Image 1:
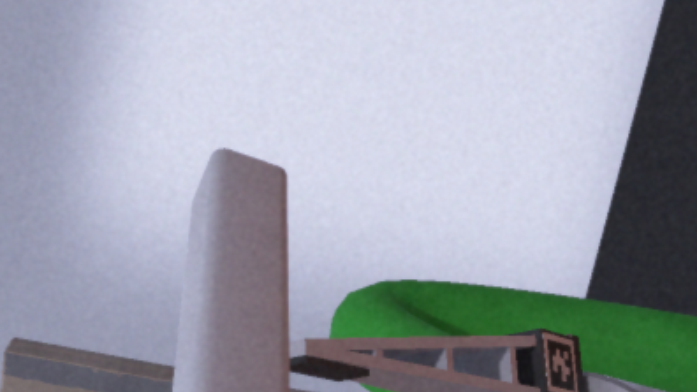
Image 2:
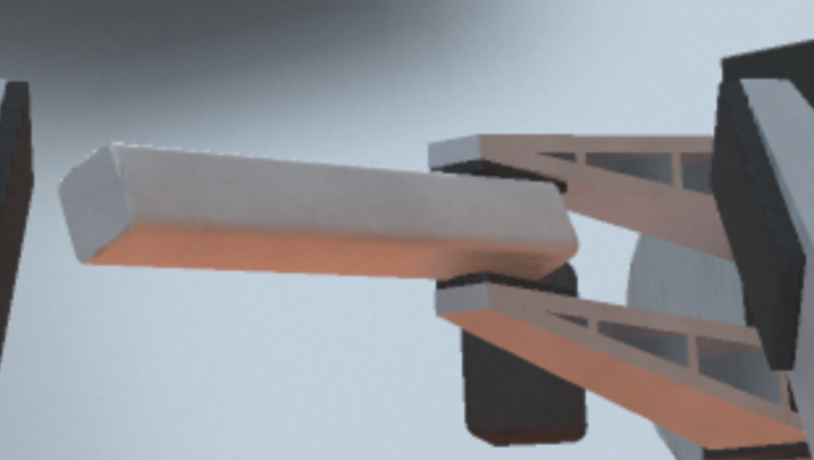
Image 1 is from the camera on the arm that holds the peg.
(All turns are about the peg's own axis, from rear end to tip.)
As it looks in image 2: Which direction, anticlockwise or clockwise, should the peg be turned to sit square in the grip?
clockwise
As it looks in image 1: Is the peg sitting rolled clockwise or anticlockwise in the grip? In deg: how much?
19° clockwise
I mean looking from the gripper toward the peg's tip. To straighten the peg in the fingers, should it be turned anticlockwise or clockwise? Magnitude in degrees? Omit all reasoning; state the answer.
19° anticlockwise
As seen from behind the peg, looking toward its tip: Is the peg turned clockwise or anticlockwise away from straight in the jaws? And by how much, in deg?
19° clockwise
